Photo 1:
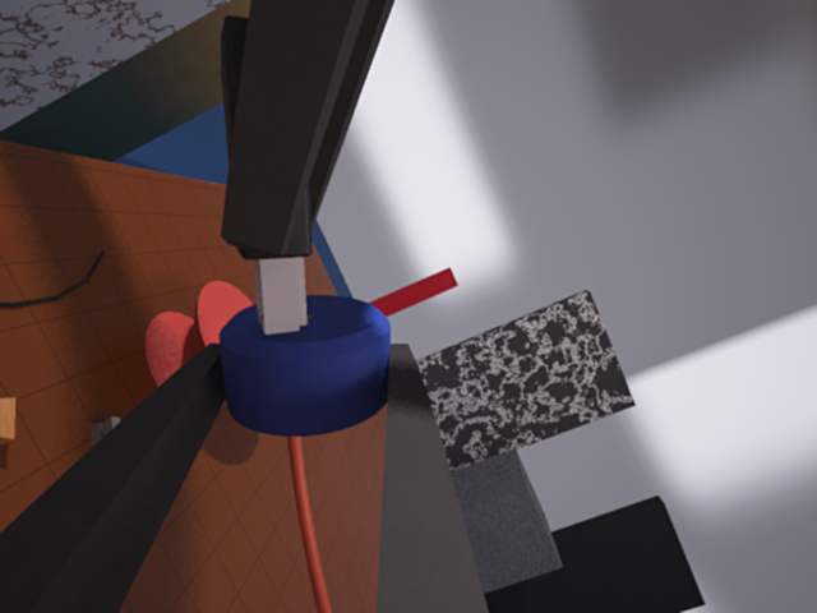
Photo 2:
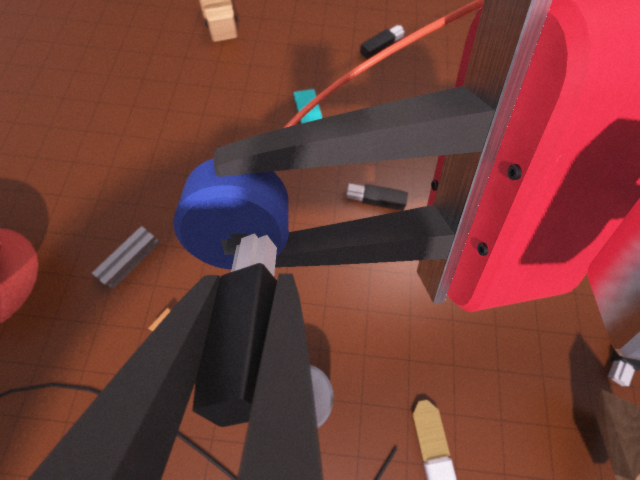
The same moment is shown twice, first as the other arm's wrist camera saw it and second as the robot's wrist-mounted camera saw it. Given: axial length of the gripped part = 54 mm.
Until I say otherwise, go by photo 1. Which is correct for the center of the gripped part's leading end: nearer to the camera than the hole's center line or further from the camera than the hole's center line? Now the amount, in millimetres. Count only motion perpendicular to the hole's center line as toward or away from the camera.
Nearer, 5 mm
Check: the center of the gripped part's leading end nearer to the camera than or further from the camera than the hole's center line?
Nearer
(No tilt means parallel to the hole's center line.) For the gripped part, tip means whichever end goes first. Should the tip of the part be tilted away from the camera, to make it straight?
Yes
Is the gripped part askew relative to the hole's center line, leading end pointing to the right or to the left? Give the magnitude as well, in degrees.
Left, 0.7°
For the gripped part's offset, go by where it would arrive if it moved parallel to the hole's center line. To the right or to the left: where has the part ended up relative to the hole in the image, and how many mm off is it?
To the left, 1 mm
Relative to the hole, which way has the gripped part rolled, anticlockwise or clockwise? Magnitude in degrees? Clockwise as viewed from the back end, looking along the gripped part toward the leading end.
Anticlockwise, 23.3°
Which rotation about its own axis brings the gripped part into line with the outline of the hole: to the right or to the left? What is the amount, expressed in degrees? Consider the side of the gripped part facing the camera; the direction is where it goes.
Left, 23.3°
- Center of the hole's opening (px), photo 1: [283, 318]
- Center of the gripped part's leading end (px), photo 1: [278, 325]
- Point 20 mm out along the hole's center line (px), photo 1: [276, 226]
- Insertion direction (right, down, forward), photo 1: [-0.01, 0.95, 0.31]
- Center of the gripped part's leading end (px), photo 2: [256, 246]
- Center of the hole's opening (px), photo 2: [241, 246]
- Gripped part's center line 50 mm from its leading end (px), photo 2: [234, 394]
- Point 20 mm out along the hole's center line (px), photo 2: [235, 293]
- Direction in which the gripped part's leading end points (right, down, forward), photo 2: [-0.02, -0.69, 0.72]
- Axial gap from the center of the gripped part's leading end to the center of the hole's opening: 0 mm
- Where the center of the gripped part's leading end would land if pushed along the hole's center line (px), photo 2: [257, 245]
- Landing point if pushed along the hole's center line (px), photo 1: [278, 327]
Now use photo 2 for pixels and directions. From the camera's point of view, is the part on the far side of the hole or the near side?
The near side
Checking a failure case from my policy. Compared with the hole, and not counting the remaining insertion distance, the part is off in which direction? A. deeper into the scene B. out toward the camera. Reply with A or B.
B
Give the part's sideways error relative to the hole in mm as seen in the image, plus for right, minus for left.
+5 mm
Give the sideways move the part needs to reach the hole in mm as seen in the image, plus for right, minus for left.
-5 mm
